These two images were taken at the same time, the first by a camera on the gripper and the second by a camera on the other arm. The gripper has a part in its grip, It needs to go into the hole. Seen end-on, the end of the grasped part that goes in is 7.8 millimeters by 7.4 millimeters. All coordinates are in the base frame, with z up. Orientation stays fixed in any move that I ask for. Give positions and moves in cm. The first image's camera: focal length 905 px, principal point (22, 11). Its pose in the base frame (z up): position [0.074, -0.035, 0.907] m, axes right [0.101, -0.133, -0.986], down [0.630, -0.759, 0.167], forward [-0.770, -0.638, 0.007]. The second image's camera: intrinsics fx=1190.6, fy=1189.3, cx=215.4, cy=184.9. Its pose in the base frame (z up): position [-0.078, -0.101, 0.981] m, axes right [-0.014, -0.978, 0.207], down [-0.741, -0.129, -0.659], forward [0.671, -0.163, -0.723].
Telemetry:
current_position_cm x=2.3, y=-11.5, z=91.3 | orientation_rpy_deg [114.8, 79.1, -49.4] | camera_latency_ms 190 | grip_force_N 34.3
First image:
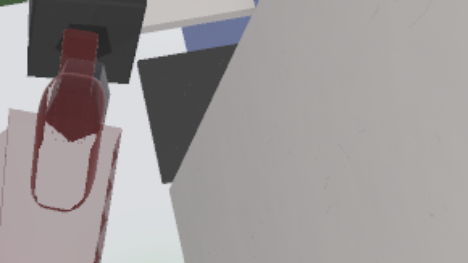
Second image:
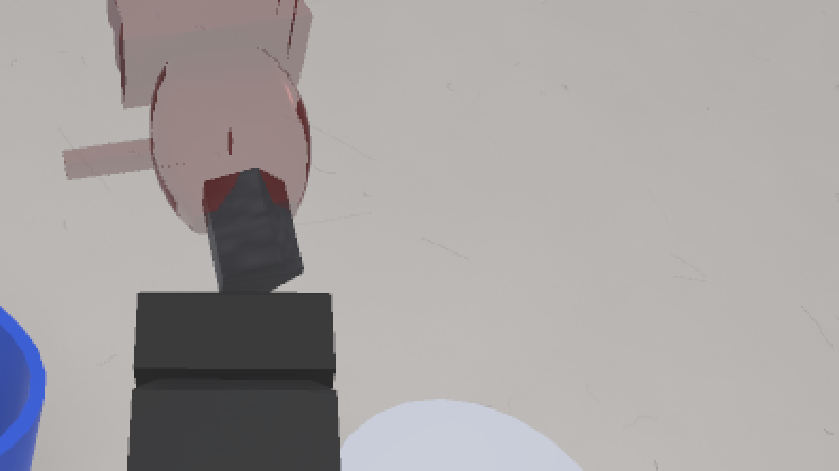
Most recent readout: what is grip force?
34.3 N

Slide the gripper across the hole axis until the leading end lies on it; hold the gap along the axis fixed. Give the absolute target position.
x=2.3, y=-11.3, z=91.2
